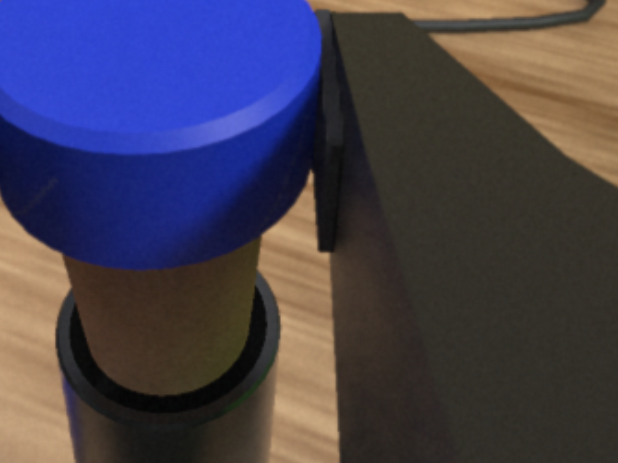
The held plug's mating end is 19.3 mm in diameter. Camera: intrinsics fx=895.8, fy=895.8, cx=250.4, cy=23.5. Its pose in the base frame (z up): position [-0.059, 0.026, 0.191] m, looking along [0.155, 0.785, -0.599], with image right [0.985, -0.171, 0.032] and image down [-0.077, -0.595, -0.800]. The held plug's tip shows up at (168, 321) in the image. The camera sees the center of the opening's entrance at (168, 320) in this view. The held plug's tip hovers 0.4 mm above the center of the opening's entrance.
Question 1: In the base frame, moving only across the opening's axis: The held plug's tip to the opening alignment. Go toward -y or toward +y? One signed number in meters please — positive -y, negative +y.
0.000
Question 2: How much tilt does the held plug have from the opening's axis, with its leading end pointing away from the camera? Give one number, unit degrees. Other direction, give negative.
-2
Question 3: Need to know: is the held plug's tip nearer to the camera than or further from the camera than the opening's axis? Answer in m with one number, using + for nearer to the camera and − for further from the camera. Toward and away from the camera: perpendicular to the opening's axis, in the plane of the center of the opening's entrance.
0.000
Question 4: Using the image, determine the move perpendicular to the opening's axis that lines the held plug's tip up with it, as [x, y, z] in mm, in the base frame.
[0.1, 0.3, 0.0]
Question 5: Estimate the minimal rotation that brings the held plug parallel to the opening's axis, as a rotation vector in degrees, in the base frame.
[2, 1, 0]
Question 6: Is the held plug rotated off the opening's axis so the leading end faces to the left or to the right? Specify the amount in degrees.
1° right
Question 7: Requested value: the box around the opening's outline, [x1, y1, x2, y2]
[69, 242, 266, 413]
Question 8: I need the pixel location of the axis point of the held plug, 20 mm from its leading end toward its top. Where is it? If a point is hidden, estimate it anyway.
(158, 180)
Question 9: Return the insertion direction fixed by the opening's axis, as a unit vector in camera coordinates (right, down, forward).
[-0.03, 0.80, 0.60]
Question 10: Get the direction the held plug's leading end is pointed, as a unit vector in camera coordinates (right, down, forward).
[-0.01, 0.81, 0.58]
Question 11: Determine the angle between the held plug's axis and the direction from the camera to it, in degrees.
36
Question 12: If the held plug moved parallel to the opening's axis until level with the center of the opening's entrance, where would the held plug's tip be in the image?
(168, 323)
